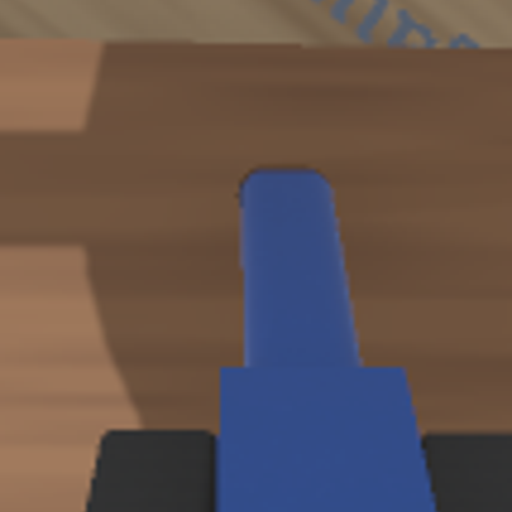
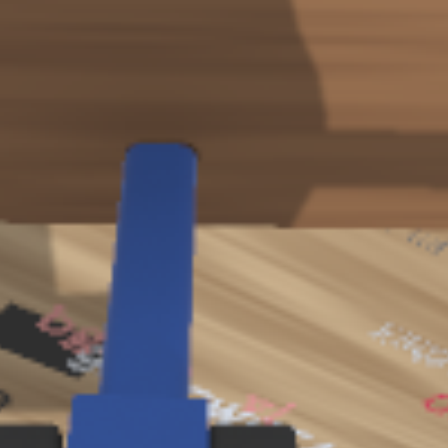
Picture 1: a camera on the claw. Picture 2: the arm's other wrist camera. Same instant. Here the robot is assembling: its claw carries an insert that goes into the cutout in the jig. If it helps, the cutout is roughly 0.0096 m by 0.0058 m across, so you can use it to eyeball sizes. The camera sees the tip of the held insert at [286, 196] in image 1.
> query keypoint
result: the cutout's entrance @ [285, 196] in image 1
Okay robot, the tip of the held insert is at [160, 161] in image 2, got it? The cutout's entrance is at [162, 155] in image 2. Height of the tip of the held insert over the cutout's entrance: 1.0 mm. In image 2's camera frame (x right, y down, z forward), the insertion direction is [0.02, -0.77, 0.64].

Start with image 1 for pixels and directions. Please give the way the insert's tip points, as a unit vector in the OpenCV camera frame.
[-0.10, -0.52, 0.85]

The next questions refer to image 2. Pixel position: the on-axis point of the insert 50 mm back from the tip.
[140, 437]

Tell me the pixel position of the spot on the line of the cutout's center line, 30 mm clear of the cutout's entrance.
[160, 353]

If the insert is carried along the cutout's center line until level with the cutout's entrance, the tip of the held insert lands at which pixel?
[160, 155]

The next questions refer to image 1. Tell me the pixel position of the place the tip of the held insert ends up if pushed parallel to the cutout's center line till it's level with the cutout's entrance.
[287, 195]

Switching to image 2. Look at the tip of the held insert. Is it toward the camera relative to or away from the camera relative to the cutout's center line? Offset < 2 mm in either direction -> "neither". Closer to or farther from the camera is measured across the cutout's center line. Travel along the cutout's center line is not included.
neither

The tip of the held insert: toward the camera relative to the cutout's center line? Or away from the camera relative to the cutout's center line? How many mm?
0 mm

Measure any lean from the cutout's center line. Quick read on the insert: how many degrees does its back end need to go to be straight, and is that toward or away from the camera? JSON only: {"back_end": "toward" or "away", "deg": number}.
{"back_end": "away", "deg": 17}

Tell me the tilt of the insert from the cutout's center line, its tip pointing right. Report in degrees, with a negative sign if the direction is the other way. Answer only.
2

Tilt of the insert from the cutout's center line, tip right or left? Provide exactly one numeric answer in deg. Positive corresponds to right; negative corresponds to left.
2

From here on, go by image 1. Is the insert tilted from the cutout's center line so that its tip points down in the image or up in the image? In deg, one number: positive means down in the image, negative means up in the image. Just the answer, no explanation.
-17

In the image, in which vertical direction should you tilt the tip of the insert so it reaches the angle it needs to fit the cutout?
Down
